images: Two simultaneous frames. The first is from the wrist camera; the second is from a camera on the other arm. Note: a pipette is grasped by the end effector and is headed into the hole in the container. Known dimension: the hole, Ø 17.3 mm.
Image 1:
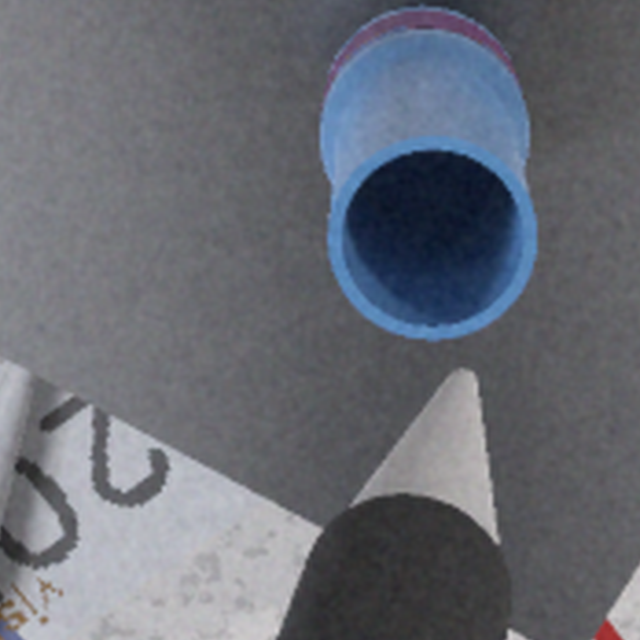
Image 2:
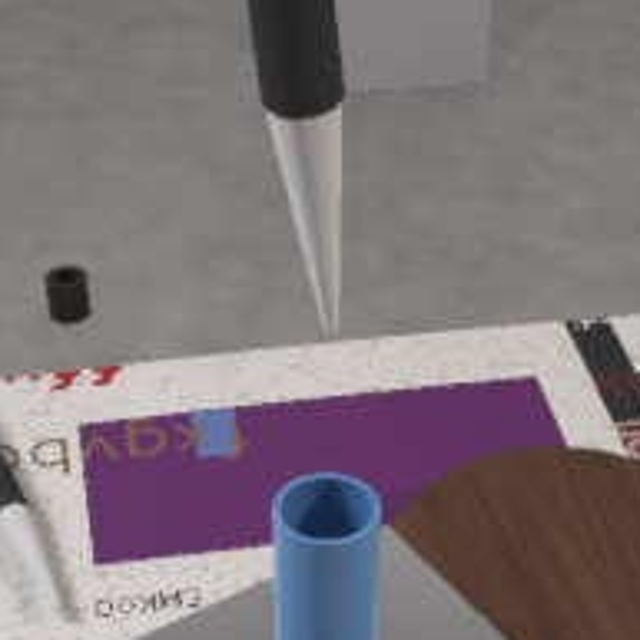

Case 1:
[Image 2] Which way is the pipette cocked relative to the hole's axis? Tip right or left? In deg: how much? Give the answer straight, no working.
6 degrees right
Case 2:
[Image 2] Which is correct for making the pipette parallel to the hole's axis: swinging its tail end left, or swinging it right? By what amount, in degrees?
6 degrees right
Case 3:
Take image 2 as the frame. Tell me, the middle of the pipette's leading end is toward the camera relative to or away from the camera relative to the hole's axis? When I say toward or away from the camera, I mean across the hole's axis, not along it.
toward
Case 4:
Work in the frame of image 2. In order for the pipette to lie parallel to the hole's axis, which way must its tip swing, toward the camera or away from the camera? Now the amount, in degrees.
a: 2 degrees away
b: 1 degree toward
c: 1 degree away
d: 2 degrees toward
a
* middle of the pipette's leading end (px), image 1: (462, 382)
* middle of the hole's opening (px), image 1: (432, 238)
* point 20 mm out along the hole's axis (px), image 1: (436, 292)
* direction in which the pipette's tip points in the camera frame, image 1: [0.12, -0.25, 0.96]
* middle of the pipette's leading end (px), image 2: (331, 329)
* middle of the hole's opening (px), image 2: (326, 508)
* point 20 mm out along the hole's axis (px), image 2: (327, 423)
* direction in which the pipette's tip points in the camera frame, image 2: [0.12, 0.72, 0.68]
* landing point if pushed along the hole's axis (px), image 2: (330, 515)
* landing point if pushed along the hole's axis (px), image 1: (449, 255)
